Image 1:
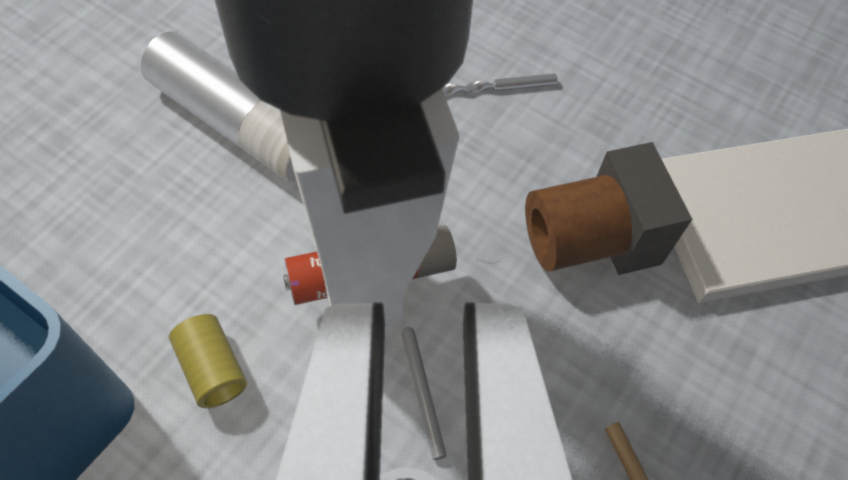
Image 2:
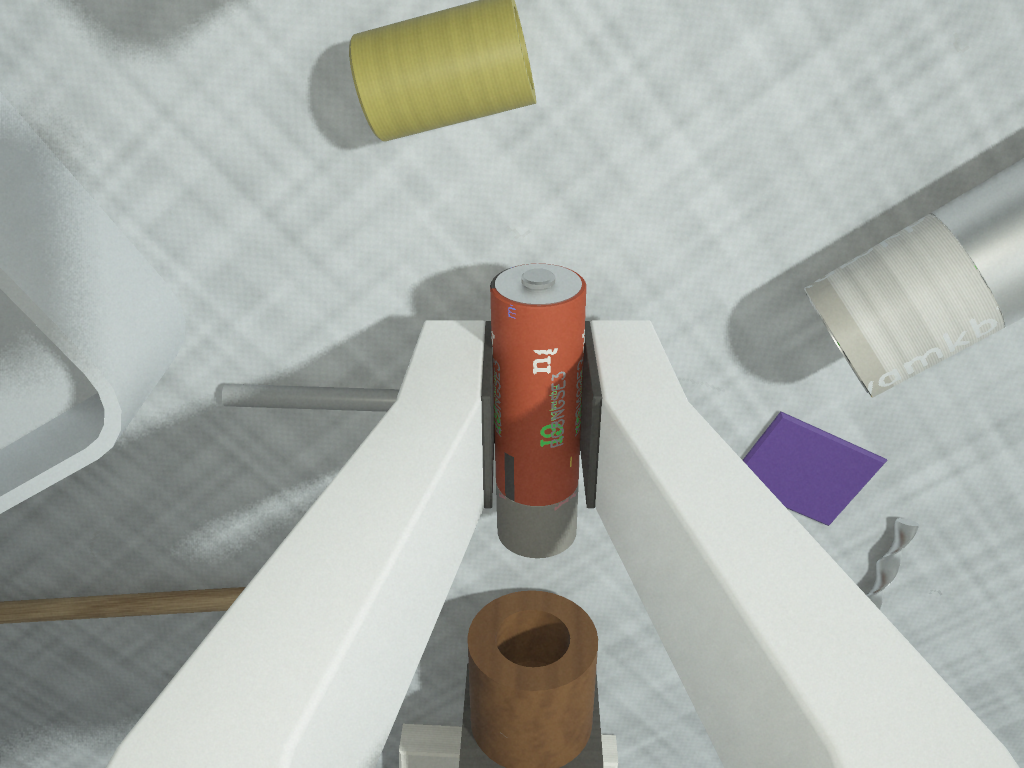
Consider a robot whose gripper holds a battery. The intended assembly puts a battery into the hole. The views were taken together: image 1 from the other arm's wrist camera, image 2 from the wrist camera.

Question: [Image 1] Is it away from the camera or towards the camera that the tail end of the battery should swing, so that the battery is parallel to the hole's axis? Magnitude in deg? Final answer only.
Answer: 3 deg away

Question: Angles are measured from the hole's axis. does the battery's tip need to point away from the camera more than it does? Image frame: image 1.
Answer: no

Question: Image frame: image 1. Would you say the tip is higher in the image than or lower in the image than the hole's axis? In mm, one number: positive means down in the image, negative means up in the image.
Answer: -1.3

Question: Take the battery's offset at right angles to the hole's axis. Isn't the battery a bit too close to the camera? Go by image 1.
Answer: Yes

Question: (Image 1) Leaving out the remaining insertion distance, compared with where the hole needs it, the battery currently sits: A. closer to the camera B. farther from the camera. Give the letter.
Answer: A

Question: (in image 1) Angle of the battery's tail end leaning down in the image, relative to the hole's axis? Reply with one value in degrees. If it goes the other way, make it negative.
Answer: -1
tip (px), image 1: [450, 247]
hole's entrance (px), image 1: [539, 231]
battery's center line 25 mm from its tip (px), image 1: [371, 264]
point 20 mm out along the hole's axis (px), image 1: [479, 244]
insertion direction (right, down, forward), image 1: [0.96, -0.21, 0.16]
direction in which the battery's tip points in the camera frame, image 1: [0.96, -0.20, 0.20]
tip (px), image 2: [536, 531]
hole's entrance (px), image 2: [532, 637]
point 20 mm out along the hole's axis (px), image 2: [534, 563]
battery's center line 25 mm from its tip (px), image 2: [537, 419]
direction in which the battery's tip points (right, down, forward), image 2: [0.01, 0.82, 0.57]
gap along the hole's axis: 29.7 mm
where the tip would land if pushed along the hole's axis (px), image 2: [534, 645]
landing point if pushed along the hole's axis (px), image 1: [540, 226]

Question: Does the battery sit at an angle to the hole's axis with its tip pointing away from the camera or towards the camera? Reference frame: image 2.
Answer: away

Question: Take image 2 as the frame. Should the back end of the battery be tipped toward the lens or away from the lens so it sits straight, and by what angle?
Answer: Away from the lens, 3°
